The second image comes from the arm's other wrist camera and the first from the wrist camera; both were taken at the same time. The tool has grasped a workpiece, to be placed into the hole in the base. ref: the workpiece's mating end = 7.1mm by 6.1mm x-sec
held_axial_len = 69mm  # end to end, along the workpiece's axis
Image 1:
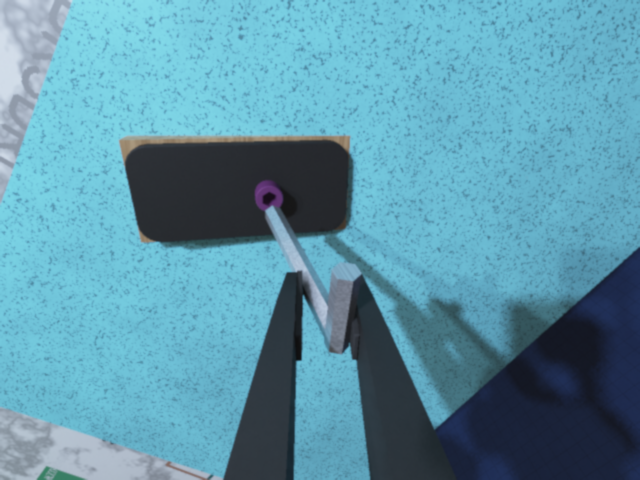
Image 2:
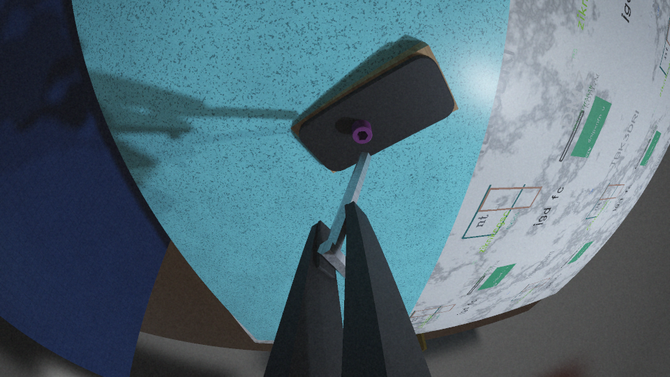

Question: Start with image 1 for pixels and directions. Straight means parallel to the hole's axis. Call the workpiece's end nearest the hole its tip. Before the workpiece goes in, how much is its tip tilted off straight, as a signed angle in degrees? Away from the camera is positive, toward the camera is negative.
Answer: -12°

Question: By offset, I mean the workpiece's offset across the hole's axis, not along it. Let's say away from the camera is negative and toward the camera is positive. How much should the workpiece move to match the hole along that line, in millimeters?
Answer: -1.2 mm

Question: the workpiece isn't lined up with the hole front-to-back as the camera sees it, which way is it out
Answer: forward, toward the camera

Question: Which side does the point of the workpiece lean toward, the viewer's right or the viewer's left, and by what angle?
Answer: The viewer's left, 9°

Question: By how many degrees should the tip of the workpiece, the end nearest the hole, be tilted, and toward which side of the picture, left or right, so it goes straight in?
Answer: 9° to the right

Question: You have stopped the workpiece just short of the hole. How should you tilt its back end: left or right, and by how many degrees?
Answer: Left, 9°
